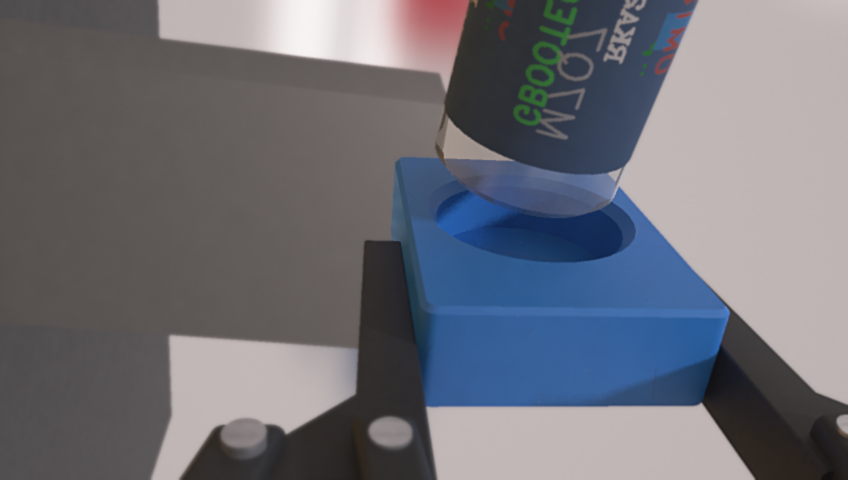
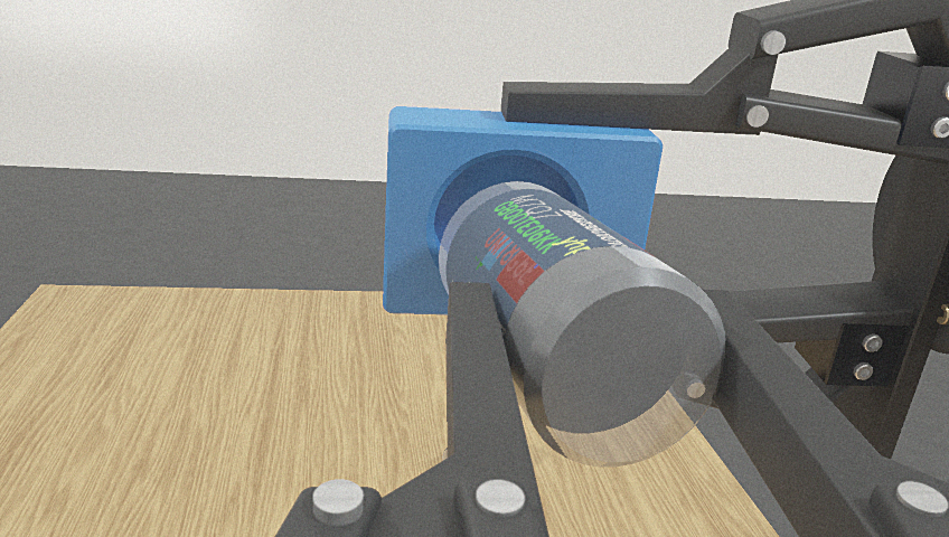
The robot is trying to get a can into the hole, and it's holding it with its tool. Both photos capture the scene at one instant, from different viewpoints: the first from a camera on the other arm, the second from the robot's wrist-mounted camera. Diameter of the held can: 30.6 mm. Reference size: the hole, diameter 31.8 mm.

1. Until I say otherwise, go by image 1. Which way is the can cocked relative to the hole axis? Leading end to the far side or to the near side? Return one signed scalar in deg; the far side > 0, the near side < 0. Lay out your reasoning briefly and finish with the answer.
If it were straight, the can would be seen about 70° from end-on
It's seen about 63° from end-on
Its rear end leans 70 - 63 = 7° to the near side, so its leading end points to the far side
Answer: +7
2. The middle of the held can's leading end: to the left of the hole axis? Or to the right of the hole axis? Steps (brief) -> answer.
Leading end at x=521, y=172, hole at x=529, y=213
Gap along the axis ≈ 7.1 mm
Pushed straight in, it lands at x=516, y=211
Its miss has a component of 13.9 px left
Scale that way ≈ 5.93 px/mm
Offset = 13.9 / 5.93 = 2.3 mm
Answer: left
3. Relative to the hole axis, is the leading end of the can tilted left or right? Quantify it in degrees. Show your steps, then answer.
Leading end at x=521, y=172
20 mm back along its center line: x=560, y=58
If it were straight, that would be at x=539, y=50
The difference has a component of 21.1 px right
At about 6.65 px/mm, that's 21.1 / 6.65 = 3.2 mm
Its rear end leans asin(3.2 / 20) = 9° that way, so its leading end points left
Answer: left, 9 degrees
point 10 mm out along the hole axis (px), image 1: x=538, y=157
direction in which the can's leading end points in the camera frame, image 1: [-0.21, 0.80, 0.56]
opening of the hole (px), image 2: x=508, y=229
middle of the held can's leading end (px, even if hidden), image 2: x=509, y=252
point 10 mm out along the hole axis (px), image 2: x=514, y=247
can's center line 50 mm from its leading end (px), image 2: x=605, y=348
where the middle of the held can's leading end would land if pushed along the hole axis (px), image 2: x=504, y=239
